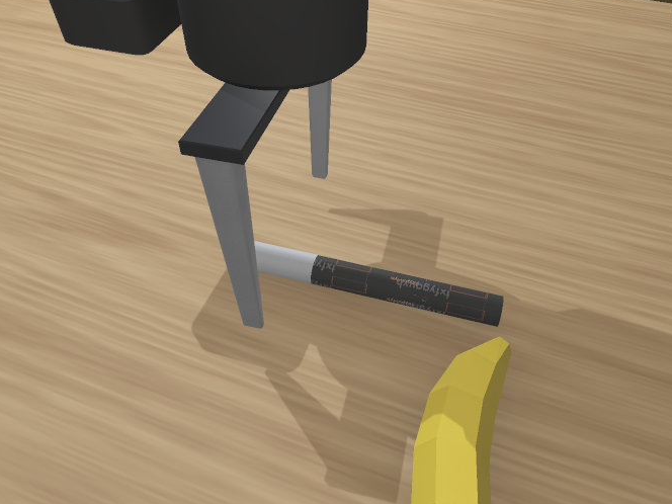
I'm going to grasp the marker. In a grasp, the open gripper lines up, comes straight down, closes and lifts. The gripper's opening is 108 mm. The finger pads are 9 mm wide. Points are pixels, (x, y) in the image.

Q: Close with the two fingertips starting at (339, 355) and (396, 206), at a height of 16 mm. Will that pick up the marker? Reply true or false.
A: false
